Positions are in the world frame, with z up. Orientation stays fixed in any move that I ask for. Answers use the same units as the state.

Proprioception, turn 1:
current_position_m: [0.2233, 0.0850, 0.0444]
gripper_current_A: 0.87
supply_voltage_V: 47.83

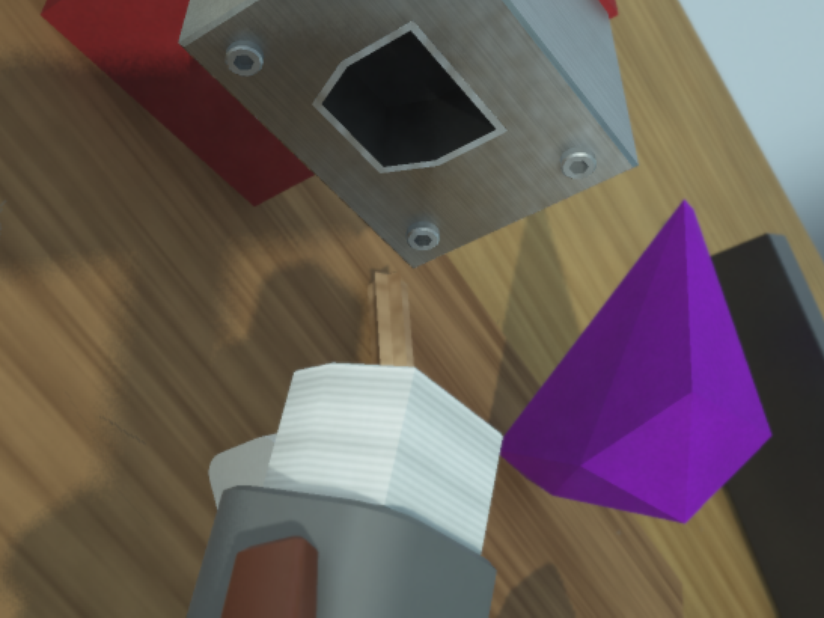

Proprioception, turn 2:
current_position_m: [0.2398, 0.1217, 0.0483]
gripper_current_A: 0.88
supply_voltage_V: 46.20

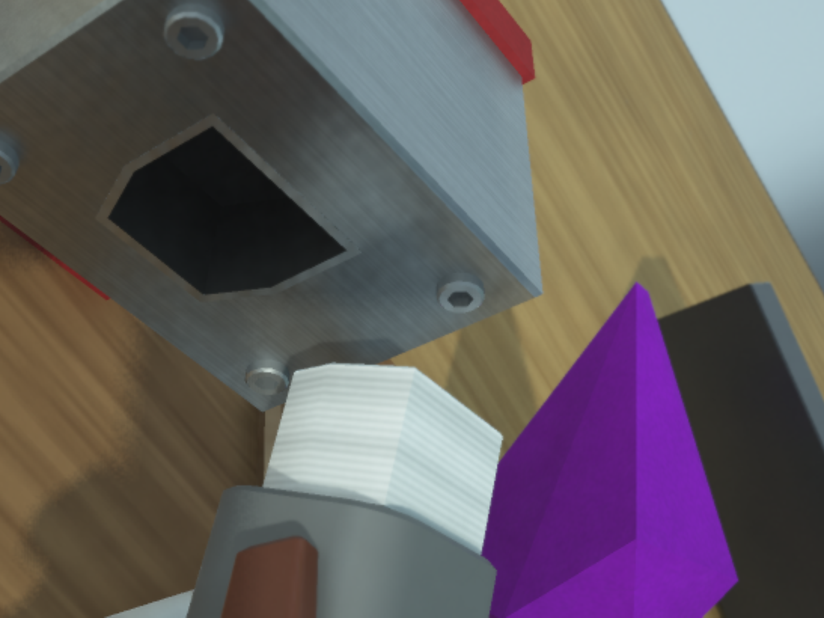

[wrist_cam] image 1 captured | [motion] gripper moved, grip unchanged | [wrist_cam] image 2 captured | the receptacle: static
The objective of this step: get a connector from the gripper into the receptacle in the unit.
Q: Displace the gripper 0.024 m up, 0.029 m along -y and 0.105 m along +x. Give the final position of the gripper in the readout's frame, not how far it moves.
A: [0.3448, 0.0927, 0.0723]

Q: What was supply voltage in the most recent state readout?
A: 46.20 V

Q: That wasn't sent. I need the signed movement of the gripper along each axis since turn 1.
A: [0.0165, 0.0367, 0.0039]
